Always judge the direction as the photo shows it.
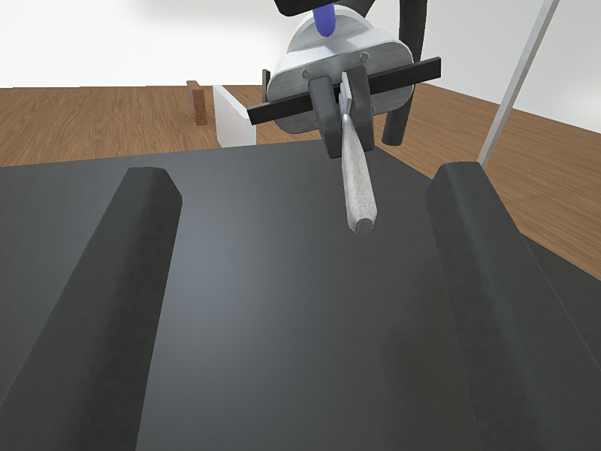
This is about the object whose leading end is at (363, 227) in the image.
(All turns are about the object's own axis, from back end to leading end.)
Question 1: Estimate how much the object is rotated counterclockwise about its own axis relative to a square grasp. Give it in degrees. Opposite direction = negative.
-19
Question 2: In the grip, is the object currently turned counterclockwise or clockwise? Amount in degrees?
19 degrees clockwise
